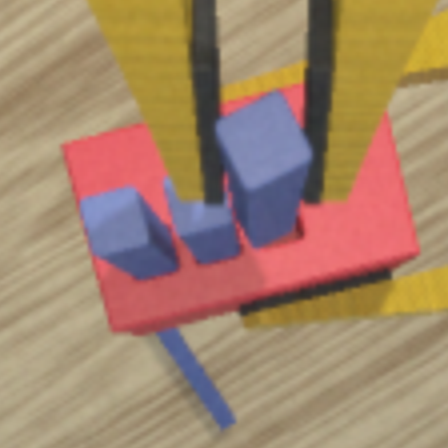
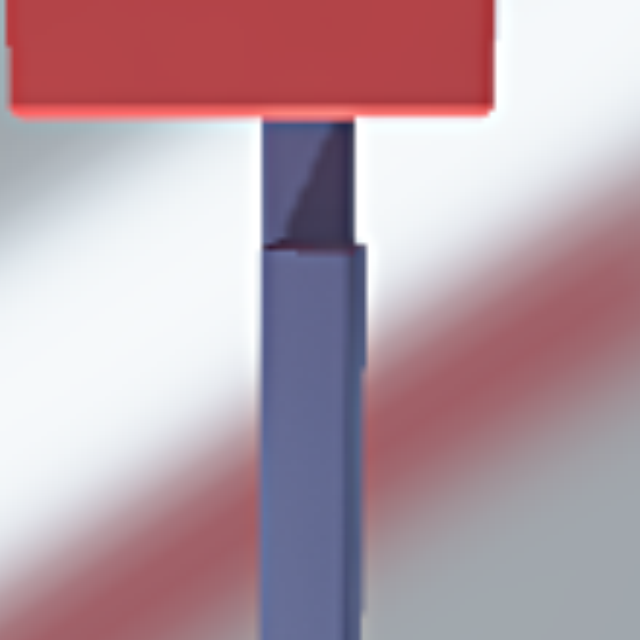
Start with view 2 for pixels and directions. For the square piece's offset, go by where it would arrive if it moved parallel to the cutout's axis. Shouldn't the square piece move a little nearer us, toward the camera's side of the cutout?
Yes

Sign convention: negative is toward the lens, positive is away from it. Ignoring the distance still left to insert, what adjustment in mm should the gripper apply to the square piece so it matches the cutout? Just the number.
-2.6
